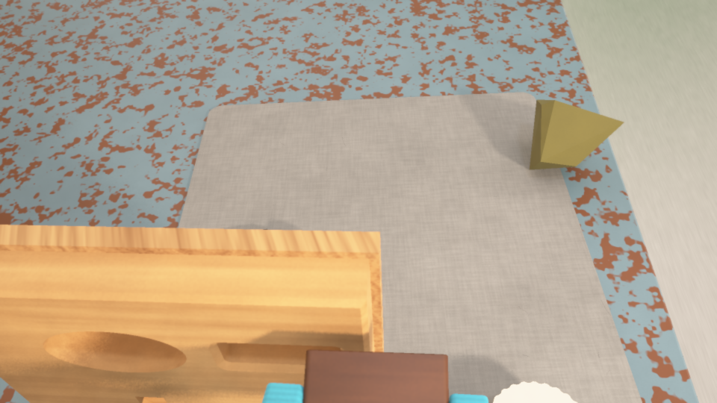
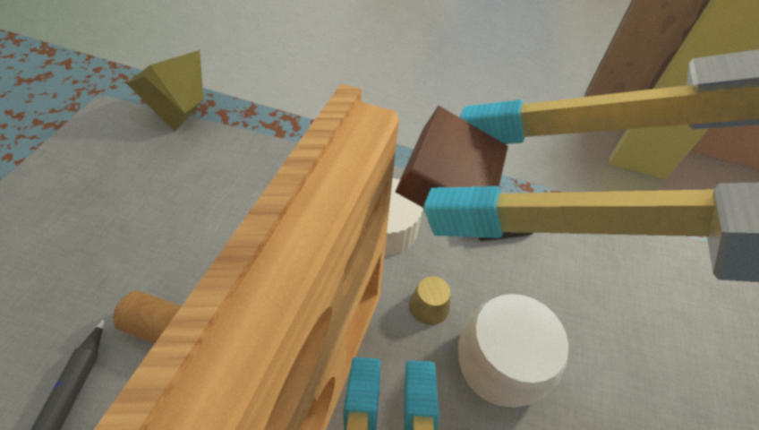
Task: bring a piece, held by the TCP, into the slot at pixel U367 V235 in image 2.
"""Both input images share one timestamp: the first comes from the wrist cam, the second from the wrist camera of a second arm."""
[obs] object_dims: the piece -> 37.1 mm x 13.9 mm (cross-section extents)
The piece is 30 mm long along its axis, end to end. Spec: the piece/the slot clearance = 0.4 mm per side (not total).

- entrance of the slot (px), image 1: (279, 359)
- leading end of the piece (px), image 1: (376, 355)
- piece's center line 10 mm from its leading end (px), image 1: (375, 394)
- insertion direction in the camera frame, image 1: [0.06, -0.74, 0.67]
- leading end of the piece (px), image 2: (417, 146)
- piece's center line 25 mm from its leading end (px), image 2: (478, 181)
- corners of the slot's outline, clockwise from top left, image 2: (387, 183), (384, 209), (345, 292), (345, 269)
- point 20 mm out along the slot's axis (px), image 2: (422, 254)
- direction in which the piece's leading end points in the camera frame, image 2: [-0.87, -0.48, -0.09]
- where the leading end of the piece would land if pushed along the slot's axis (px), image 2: (399, 141)
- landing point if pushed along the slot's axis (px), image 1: (377, 333)
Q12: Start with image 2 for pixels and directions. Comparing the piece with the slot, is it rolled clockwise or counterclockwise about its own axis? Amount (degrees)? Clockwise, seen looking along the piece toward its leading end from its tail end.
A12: clockwise, 2.5°
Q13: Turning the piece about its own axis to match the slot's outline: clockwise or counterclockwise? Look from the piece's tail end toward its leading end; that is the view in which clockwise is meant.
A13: counterclockwise
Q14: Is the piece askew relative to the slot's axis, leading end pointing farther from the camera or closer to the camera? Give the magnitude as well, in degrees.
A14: closer, 14.8°
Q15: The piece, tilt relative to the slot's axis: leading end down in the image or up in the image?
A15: up
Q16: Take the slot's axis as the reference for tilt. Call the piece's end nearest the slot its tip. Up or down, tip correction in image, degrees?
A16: Down 11.7°
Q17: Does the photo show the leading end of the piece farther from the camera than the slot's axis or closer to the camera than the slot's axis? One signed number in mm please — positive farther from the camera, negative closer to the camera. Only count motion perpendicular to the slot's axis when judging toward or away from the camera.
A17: 6.2
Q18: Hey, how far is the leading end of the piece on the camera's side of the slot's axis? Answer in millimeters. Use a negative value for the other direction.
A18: -6.2
